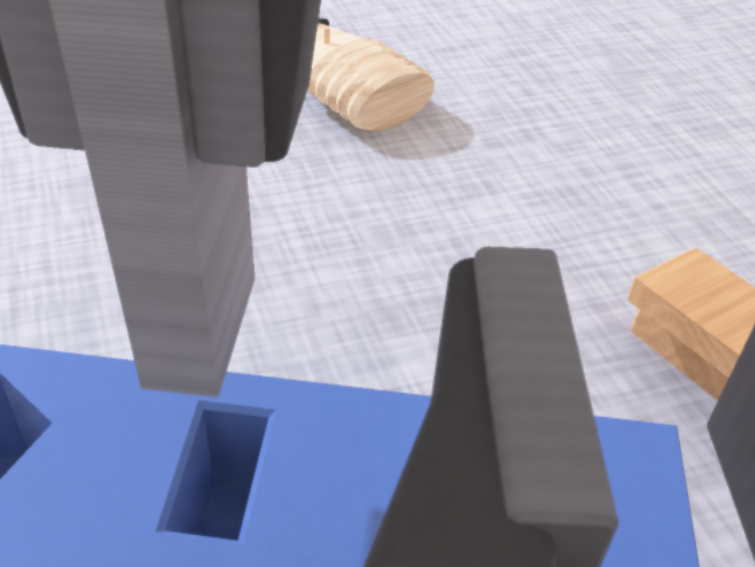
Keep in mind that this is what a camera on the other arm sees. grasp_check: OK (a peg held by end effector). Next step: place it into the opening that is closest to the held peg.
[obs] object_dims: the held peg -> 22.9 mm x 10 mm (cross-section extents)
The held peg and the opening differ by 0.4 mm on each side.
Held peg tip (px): (201, 330)
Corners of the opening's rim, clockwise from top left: (203, 405), (268, 413), (237, 537), (163, 527)
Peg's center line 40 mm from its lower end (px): (158, 38)
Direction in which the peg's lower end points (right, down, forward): [0.00, 0.66, 0.75]
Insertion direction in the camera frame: [-0.01, 0.66, 0.75]
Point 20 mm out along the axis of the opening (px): (208, 378)
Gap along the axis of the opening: 25 mm
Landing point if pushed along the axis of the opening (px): (216, 447)

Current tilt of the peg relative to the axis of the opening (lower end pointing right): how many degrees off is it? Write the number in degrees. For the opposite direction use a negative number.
1

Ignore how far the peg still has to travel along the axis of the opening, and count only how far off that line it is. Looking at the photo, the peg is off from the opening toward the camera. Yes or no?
No

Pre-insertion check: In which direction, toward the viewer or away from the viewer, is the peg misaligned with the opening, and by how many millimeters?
Away from the viewer, 4 mm

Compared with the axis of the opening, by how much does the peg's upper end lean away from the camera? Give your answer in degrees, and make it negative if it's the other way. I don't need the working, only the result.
0
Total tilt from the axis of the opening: 1 deg
